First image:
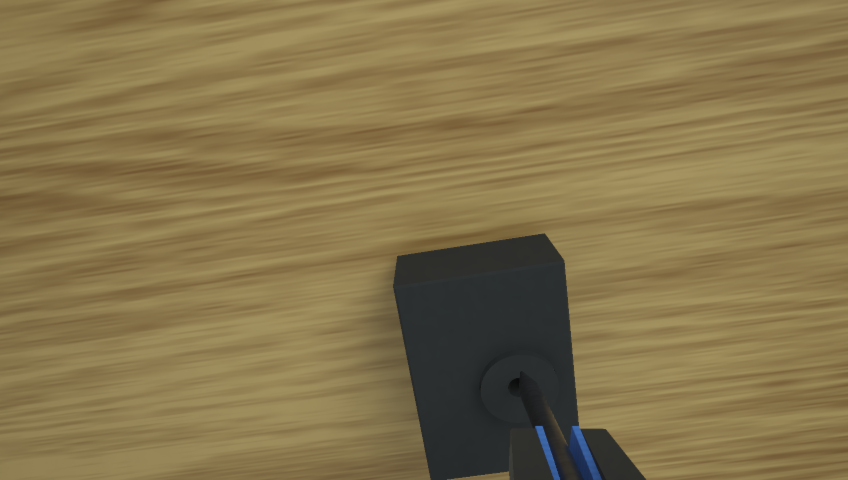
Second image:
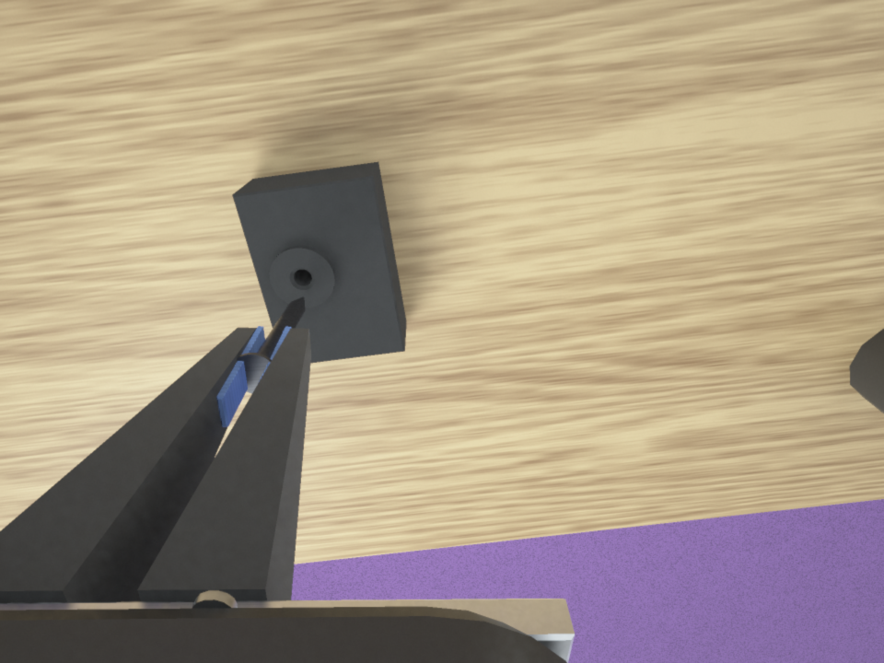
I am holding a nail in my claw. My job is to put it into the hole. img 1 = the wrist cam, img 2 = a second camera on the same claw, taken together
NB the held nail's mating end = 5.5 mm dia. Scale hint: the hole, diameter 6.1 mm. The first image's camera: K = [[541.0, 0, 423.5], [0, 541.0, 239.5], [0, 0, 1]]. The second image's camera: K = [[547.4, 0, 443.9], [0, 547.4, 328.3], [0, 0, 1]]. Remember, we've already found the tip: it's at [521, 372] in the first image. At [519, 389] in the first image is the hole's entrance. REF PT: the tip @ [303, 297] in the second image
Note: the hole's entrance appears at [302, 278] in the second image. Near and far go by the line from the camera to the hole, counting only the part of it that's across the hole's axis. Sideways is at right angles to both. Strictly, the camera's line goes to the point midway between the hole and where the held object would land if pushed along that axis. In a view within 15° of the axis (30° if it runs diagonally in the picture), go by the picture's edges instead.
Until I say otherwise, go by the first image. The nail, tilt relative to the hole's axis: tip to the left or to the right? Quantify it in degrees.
left, 3°
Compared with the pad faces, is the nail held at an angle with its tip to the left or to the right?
left
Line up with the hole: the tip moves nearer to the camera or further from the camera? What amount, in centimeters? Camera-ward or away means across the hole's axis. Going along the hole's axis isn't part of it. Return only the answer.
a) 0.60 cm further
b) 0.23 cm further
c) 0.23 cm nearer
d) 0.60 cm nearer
a
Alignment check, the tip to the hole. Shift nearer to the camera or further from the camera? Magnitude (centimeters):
further, 0.60 cm
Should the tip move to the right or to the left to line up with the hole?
left
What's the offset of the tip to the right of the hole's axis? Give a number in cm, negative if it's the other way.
0.18
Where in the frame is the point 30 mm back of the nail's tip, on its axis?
[554, 447]
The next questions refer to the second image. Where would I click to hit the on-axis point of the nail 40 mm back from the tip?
[265, 357]
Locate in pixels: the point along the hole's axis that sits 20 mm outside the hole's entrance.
[289, 303]
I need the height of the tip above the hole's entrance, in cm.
0.15 cm
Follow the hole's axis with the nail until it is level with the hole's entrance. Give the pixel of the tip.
[304, 296]
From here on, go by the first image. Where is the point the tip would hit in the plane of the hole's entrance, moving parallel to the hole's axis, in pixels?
[520, 369]
